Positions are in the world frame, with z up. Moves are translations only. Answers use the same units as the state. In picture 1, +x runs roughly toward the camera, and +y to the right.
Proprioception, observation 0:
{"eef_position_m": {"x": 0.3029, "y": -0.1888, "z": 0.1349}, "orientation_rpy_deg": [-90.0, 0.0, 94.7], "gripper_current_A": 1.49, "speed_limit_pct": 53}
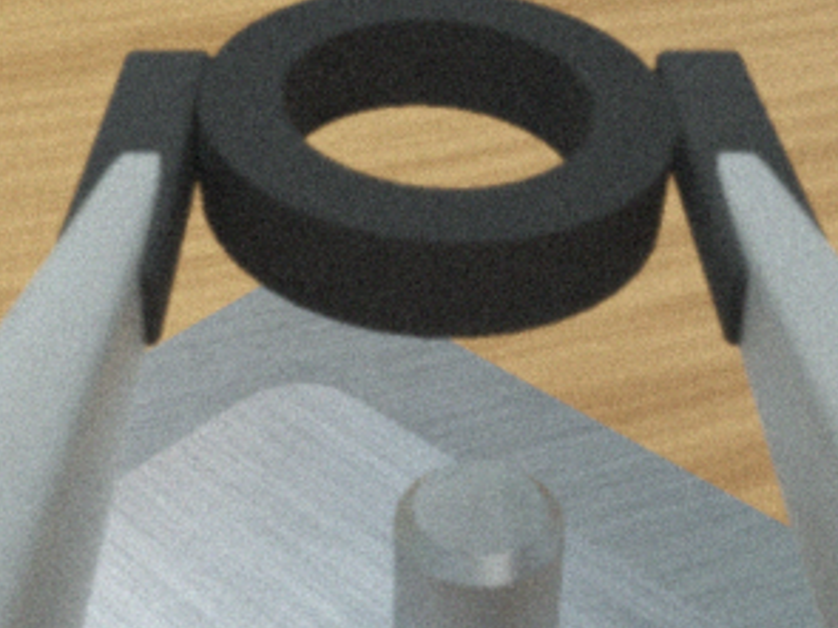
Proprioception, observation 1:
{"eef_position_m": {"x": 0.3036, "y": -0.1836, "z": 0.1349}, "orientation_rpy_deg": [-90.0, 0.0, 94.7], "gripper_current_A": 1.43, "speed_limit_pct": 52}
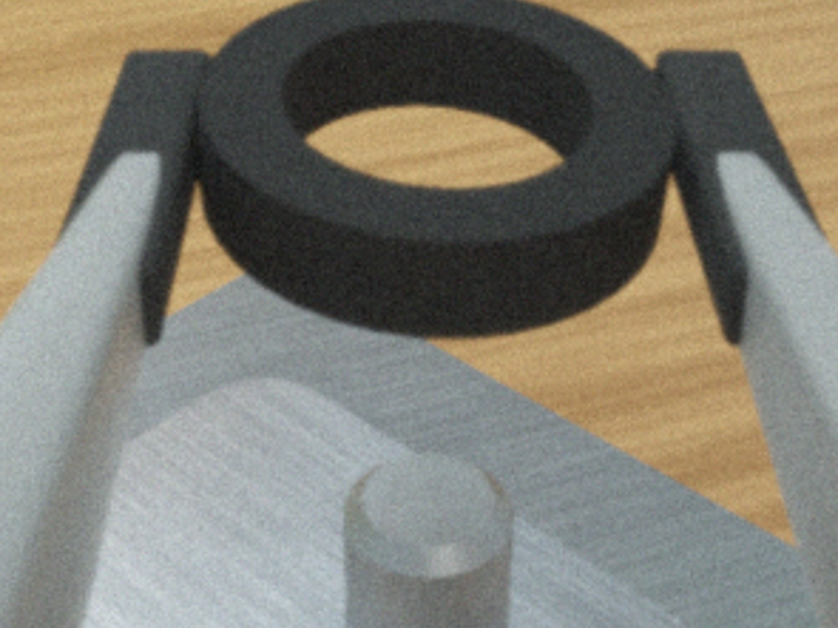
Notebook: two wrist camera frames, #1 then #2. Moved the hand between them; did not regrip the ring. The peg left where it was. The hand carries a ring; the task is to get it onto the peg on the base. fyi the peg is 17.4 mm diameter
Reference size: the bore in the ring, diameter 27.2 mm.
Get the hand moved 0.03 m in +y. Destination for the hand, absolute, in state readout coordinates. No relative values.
{"x": 0.3036, "y": -0.1536, "z": 0.1349}
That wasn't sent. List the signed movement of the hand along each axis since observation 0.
{"x": 0.0007, "y": 0.0052, "z": 0.0000}
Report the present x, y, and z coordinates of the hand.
{"x": 0.3036, "y": -0.1836, "z": 0.1349}
